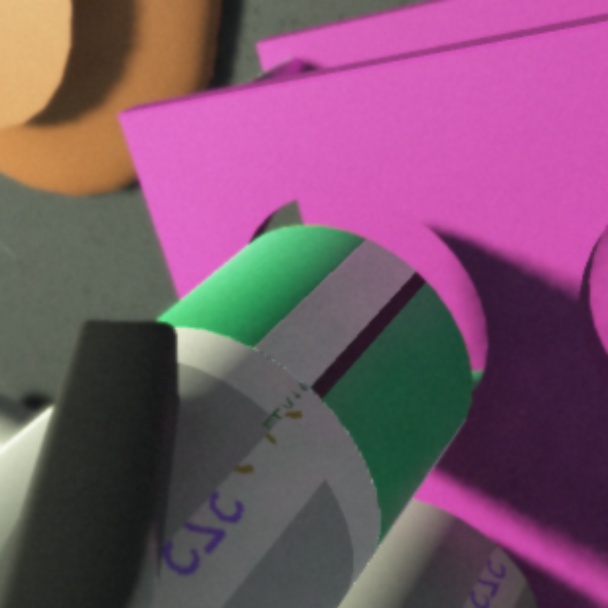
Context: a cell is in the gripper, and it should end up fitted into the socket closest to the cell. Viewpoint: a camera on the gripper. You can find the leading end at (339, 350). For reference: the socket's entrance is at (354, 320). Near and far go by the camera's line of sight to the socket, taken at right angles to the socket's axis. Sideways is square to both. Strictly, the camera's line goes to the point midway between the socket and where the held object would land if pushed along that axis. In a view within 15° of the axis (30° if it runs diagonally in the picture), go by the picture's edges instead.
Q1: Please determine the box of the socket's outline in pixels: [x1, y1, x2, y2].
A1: [240, 192, 487, 433]
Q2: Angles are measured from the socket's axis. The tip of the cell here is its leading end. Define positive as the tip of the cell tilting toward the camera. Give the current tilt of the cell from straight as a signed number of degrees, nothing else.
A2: 3
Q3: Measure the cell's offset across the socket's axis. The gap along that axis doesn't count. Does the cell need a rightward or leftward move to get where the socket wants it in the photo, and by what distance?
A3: Leftward, 1.2 mm
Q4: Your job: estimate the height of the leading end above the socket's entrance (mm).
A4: 6.8 mm
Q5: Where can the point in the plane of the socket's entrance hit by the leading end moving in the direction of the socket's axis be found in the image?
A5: (365, 323)
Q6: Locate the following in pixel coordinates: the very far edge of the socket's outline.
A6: (289, 389)
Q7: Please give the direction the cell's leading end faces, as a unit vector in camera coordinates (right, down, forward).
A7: [0.57, -0.53, 0.63]
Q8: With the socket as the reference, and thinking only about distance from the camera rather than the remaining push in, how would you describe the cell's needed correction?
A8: Further from the camera
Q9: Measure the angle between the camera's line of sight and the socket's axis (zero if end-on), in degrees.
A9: 40 degrees
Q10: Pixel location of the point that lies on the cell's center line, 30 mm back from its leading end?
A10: (192, 510)
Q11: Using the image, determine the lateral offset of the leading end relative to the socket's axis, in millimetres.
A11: 1.4 mm
